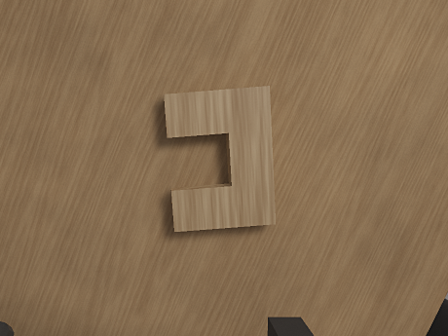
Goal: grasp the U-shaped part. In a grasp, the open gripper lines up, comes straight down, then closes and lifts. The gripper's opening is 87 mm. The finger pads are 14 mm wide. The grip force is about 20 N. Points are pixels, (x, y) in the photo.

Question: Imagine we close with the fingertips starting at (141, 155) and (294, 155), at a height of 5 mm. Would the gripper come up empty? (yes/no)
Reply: no
